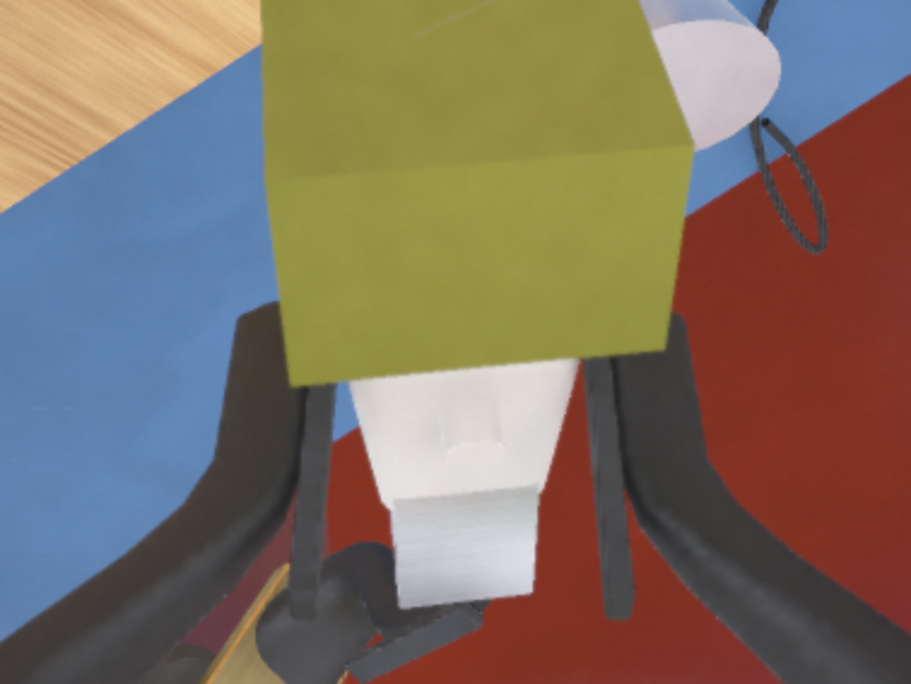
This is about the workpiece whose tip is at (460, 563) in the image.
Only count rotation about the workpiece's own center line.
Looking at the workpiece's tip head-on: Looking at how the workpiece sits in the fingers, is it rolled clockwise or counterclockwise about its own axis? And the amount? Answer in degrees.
clockwise, 7°
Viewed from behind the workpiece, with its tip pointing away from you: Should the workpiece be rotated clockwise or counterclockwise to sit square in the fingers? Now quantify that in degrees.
clockwise, 7°
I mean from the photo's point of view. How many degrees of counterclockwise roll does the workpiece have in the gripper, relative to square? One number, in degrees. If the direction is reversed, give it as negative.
+7
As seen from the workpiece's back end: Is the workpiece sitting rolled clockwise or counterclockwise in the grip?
counterclockwise
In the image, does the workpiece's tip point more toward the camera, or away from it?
away
